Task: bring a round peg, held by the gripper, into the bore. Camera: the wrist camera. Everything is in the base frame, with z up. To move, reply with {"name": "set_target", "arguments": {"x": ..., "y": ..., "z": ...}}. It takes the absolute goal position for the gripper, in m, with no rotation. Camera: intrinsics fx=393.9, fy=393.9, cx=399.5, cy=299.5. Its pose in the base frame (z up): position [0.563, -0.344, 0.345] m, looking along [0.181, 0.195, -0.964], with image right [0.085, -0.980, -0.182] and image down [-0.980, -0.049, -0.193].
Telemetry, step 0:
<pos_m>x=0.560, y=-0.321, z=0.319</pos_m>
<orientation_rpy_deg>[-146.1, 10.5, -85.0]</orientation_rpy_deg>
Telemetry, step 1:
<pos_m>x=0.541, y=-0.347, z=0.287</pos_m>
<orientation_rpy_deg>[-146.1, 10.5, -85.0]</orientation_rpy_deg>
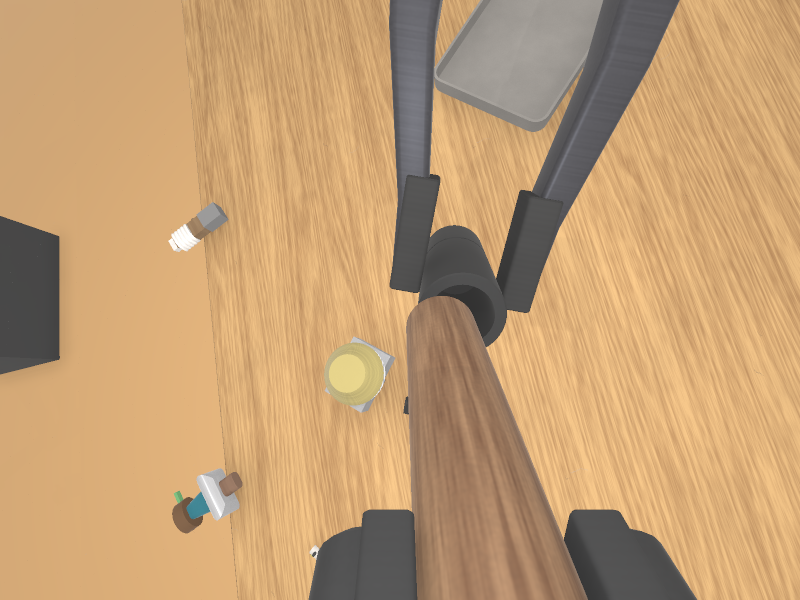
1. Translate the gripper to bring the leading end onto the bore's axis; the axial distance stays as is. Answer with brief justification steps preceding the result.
Now at x=0.541, y=-0.347, z=0.287
Move by x=0.001, y=-0.006, z=0.000
x: 0.541 + 0.001 = 0.542
y: -0.347 - 0.006 = -0.353
z: 0.287 + 0.000 = 0.287
So: {"name": "set_target", "arguments": {"x": 0.542, "y": -0.353, "z": 0.287}}
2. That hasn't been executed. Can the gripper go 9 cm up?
{"name": "set_target", "arguments": {"x": 0.541, "y": -0.347, "z": 0.377}}
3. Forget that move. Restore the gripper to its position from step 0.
{"name": "set_target", "arguments": {"x": 0.560, "y": -0.321, "z": 0.319}}
